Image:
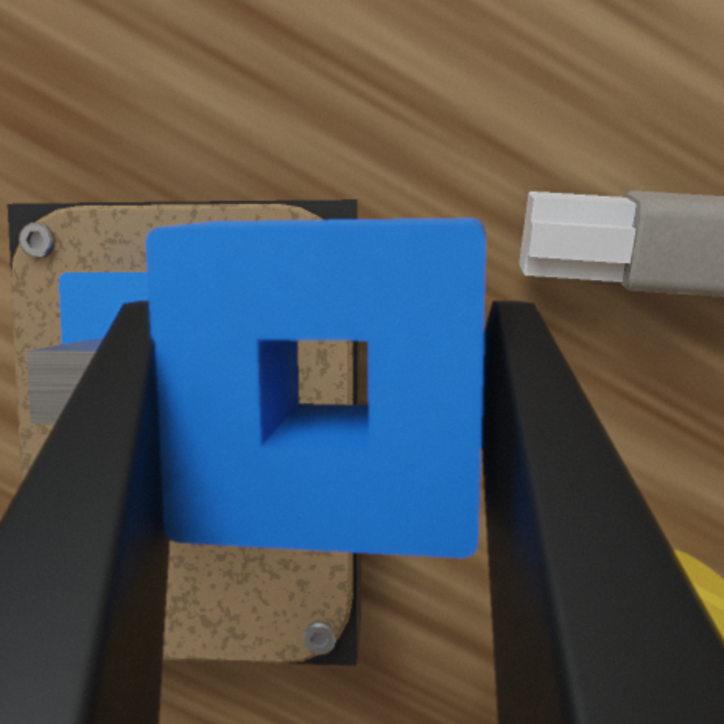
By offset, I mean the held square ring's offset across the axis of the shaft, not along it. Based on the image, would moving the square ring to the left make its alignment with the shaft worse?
No
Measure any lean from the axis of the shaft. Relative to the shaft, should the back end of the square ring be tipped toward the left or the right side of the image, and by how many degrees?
Toward the right side, 5 degrees
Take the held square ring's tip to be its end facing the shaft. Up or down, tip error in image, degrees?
Up 6°
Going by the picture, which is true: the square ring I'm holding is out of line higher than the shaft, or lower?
higher
